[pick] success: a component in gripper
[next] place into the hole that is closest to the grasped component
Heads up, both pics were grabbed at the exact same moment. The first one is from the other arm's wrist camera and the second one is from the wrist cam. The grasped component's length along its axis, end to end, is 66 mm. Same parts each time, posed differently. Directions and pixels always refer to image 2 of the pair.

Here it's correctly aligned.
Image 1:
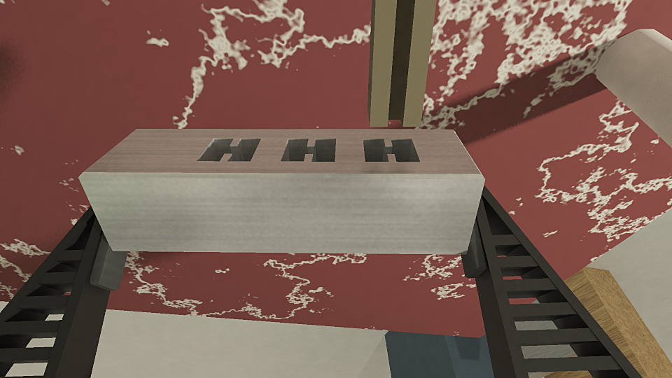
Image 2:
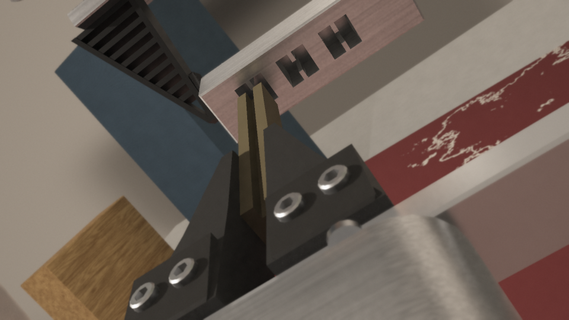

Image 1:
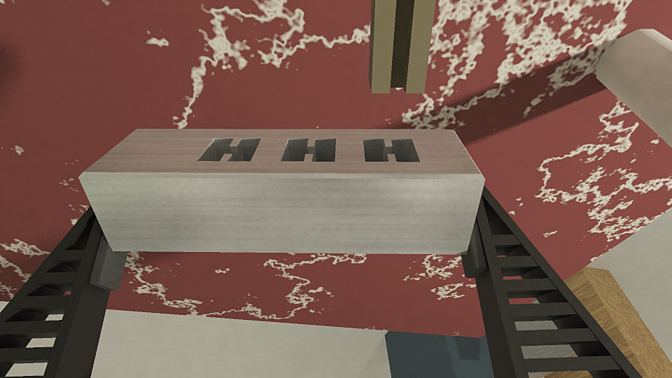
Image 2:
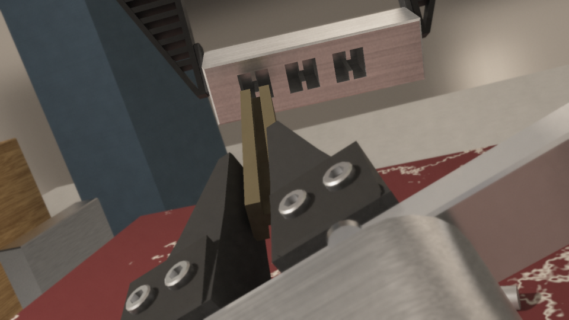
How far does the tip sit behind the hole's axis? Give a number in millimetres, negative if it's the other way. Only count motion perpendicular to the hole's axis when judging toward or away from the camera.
0.5
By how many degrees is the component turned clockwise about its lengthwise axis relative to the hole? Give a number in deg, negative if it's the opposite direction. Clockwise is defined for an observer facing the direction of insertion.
0
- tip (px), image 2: [257, 101]
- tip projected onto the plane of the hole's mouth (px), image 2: [256, 87]

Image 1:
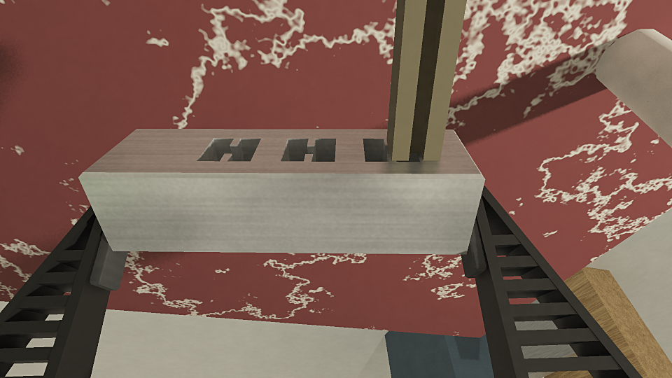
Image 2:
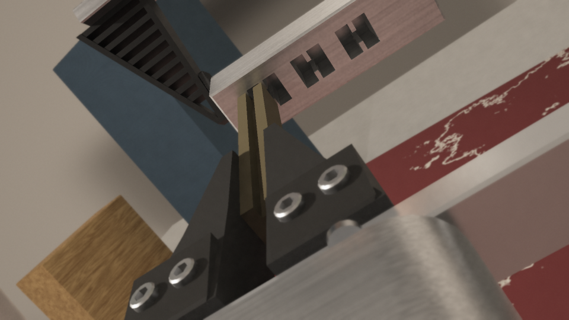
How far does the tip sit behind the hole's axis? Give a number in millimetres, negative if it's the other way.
1.6
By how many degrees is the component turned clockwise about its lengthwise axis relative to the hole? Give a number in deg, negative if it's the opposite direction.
-1
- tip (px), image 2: [257, 101]
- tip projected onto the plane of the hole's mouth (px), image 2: [257, 101]

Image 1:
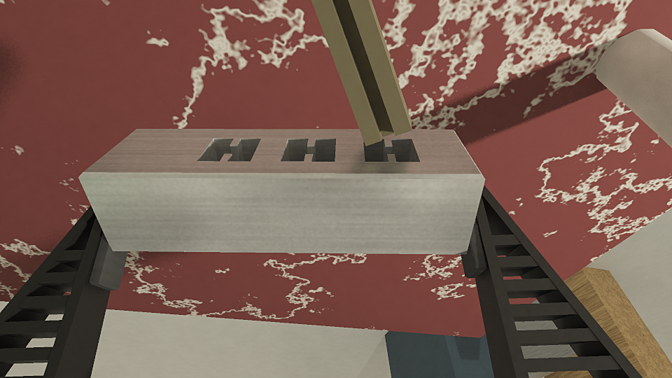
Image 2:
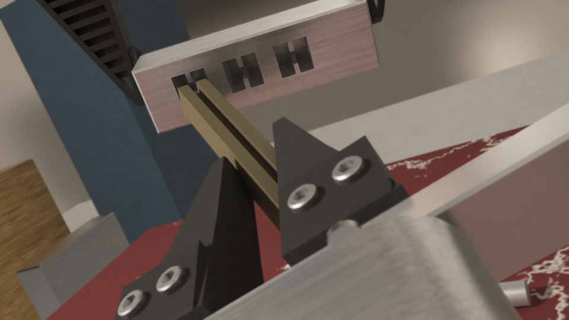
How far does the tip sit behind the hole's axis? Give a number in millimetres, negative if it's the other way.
1.3
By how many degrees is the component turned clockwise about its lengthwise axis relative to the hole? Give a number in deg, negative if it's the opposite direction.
7
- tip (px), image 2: [194, 96]
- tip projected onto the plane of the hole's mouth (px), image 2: [195, 93]
